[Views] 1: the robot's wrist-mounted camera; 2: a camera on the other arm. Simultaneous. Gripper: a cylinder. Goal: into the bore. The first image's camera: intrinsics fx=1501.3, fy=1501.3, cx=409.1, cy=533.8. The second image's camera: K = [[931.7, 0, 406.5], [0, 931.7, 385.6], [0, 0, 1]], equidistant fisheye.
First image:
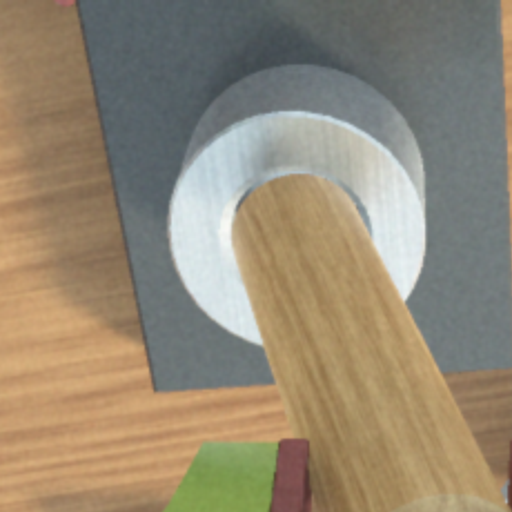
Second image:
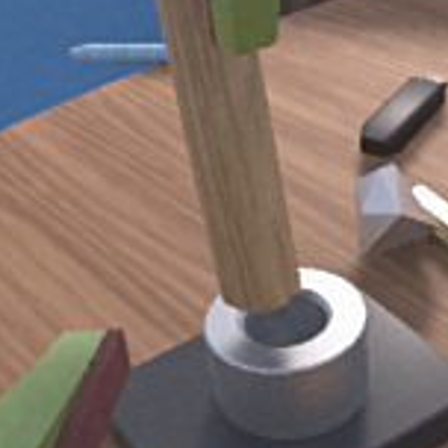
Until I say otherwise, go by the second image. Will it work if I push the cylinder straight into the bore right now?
No. Tilt the cylinder's tail end 5° right and 13° towards the camera, pivoting on its tip. Shift the cylinder 3 mm right and 1 mm away from the camera. Then push it straight in.
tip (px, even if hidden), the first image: (293, 228)
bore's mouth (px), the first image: (296, 239)
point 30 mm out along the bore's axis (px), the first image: (277, 368)
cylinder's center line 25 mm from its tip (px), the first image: (338, 336)
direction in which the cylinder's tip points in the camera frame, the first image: [-0.23, -0.57, 0.79]
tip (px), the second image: (263, 299)
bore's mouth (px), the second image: (284, 315)
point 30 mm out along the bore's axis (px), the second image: (268, 166)
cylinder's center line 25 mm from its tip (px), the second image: (234, 161)
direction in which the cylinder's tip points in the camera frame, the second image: [0.12, 0.84, 0.53]
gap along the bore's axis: 5 mm
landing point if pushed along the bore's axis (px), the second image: (266, 322)
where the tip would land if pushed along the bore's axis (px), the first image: (296, 209)
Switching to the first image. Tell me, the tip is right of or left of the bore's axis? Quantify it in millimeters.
1 mm left
